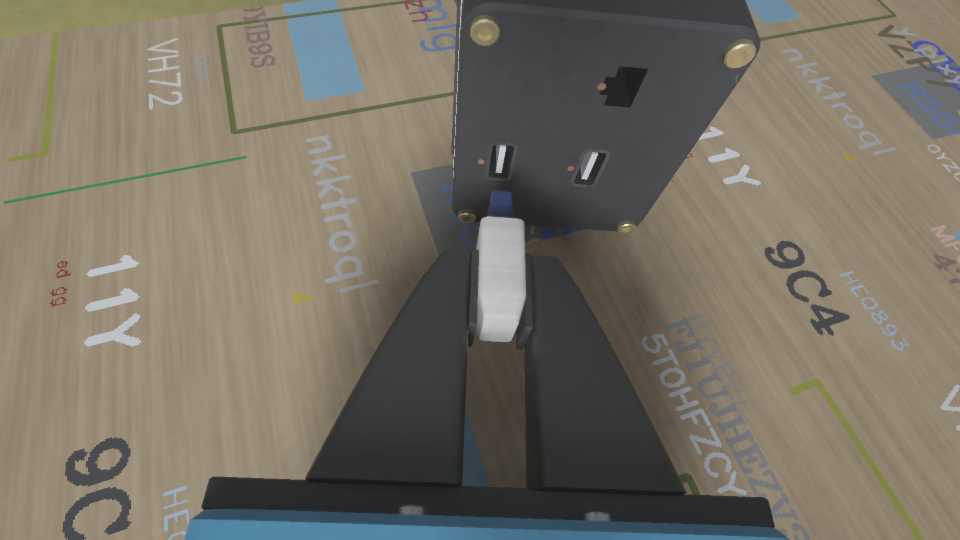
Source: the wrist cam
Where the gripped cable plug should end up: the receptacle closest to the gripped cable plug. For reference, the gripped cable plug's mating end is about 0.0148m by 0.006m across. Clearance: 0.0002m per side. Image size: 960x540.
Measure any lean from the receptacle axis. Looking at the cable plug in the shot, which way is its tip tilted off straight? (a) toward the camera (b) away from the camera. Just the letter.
b
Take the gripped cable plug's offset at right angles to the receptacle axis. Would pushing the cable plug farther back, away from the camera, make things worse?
Yes
